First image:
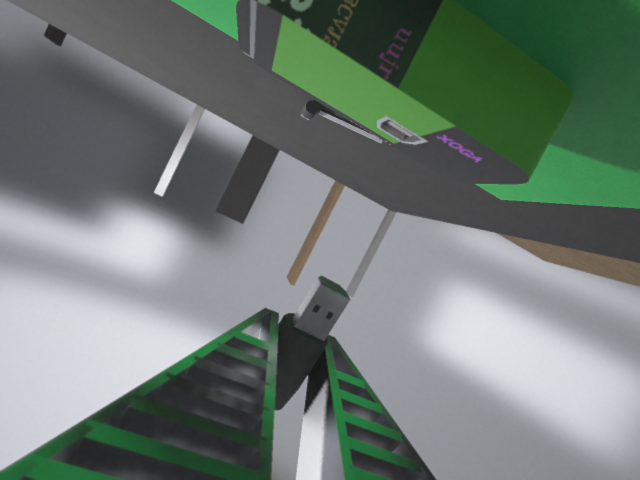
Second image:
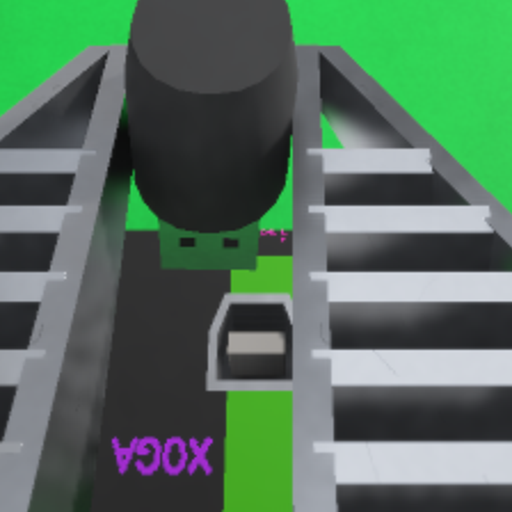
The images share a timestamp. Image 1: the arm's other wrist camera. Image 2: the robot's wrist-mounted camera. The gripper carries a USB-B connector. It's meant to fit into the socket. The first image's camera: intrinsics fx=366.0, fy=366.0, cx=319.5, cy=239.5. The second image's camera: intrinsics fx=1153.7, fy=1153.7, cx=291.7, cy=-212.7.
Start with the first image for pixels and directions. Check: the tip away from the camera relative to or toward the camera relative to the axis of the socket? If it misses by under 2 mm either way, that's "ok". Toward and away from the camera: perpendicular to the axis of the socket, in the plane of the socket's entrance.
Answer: ok
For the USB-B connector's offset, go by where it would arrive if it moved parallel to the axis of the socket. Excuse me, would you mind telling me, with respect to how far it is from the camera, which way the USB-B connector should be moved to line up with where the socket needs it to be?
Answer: Nearer the camera
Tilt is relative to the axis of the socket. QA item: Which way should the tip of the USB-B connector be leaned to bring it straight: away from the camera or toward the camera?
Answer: The tip should be leaned 5° away from the camera.
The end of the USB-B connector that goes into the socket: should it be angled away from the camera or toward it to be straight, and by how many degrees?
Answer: Away from the camera, 5°
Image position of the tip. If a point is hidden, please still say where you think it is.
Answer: (333, 285)
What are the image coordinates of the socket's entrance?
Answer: (398, 132)
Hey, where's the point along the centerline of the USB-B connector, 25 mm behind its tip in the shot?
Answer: (279, 371)
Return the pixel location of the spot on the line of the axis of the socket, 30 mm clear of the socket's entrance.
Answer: (337, 251)
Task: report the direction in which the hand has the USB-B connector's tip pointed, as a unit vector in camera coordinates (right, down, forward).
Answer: [0.51, -0.85, -0.14]
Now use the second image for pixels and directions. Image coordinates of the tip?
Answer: (211, 228)
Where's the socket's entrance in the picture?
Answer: (256, 341)
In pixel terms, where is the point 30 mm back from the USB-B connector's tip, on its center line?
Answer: (211, 40)
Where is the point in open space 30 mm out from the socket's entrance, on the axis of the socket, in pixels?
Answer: (248, 260)
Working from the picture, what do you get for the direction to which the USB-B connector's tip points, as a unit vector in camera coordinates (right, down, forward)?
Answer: [-0.05, 0.70, 0.71]
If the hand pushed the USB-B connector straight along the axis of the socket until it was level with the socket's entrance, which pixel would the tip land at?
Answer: (229, 336)
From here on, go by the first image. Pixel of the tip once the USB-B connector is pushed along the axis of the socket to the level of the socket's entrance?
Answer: (408, 139)
